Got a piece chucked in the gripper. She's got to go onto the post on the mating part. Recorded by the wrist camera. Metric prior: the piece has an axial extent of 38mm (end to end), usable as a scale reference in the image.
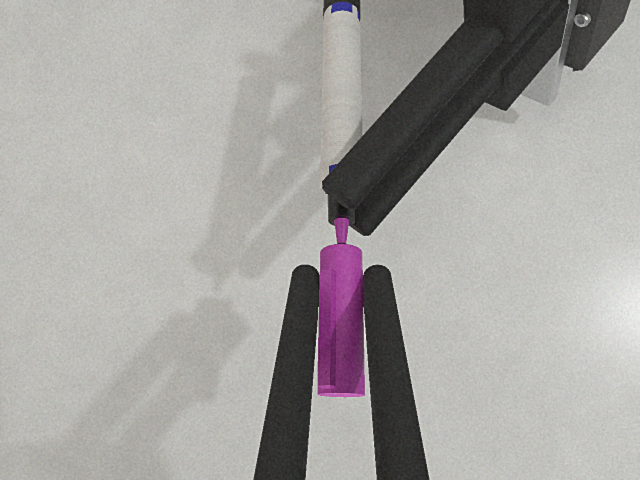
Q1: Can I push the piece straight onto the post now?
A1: Yes. It's lined up and straight, so slide it straight on.
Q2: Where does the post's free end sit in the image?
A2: [341, 244]
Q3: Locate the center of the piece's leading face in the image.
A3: [341, 251]
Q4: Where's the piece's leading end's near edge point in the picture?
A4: [341, 243]
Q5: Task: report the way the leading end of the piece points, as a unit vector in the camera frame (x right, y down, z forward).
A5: [0.02, -0.92, 0.40]
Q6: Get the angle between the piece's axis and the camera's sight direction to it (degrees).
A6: 68 deg
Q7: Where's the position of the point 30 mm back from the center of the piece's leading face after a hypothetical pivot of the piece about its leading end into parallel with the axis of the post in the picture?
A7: [341, 363]
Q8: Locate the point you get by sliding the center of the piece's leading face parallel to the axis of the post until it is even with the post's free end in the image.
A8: [341, 244]
